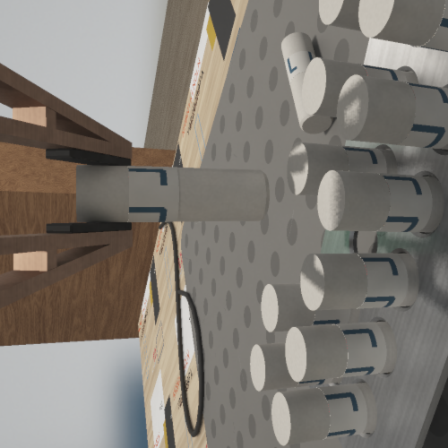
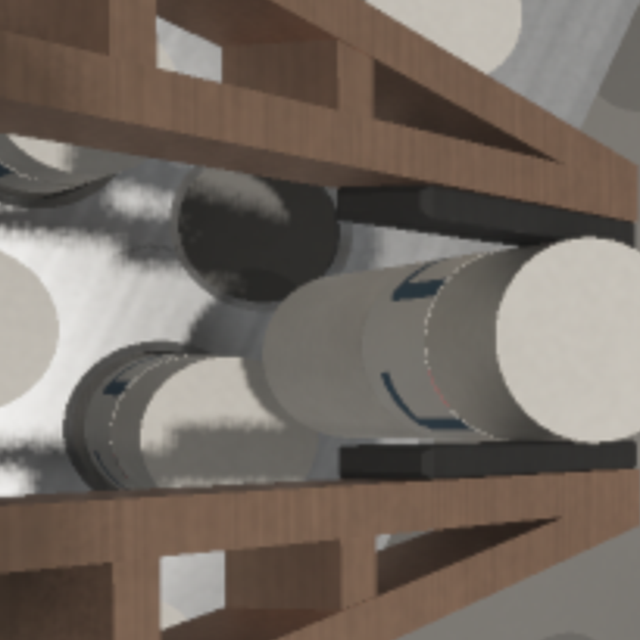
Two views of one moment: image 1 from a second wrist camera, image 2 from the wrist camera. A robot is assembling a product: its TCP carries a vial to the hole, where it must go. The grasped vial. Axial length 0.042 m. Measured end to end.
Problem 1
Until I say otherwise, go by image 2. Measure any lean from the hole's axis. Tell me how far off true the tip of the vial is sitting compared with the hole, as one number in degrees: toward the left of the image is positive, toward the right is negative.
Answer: 3°

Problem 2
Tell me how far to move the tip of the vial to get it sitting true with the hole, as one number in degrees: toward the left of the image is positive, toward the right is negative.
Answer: -3°

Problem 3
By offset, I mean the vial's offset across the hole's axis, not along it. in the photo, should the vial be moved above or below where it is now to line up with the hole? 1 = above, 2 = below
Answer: 1

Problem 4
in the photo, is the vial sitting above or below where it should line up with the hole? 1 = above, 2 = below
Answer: 2

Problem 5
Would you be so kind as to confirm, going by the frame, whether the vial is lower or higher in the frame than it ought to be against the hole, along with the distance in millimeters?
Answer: Lower, 11.4 mm

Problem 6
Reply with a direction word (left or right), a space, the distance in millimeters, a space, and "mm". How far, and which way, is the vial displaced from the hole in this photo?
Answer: left 1.8 mm

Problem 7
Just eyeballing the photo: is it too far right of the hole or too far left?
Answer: It's too far left.

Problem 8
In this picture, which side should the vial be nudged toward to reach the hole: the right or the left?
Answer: It should be nudged toward the right.

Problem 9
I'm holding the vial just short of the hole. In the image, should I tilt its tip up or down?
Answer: Up

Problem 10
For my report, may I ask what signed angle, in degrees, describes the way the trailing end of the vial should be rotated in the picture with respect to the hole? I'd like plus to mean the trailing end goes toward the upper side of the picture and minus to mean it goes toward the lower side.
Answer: -2°
